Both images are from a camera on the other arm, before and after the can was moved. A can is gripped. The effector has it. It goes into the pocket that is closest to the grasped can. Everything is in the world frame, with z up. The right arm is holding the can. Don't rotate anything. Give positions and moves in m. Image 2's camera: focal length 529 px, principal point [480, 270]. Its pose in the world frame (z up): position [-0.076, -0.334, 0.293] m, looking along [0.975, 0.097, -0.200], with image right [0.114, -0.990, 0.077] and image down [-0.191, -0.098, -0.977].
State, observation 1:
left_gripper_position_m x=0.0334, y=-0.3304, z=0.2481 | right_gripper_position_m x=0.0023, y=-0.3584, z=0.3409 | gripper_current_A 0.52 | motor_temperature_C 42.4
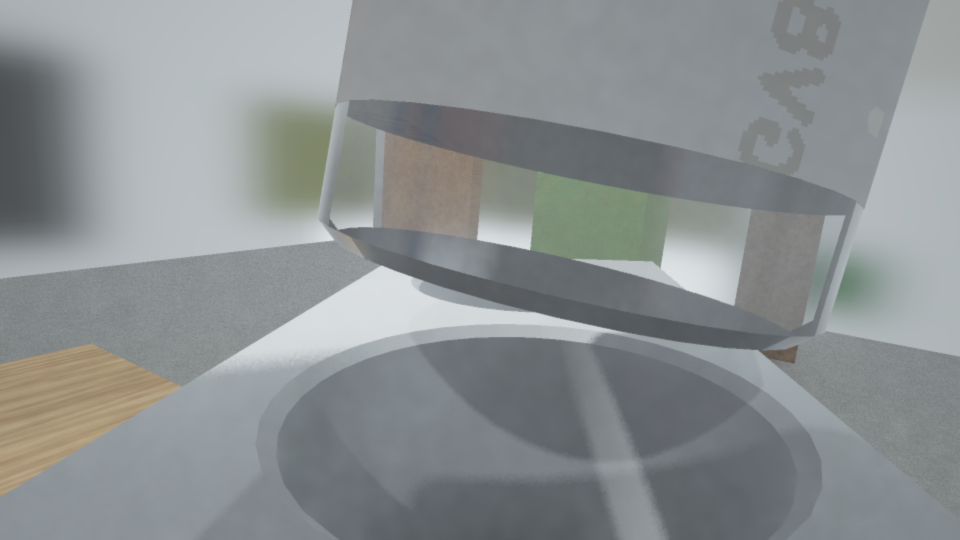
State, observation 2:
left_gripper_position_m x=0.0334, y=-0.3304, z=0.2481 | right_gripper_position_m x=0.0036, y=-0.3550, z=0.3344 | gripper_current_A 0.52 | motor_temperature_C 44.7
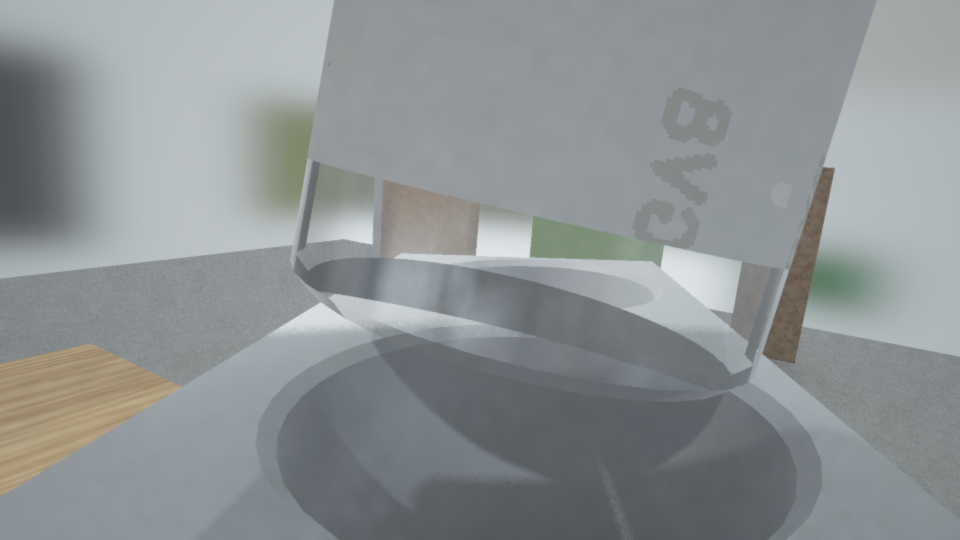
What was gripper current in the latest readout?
0.52 A
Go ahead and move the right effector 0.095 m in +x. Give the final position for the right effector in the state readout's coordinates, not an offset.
x=0.0986, y=-0.3550, z=0.3344
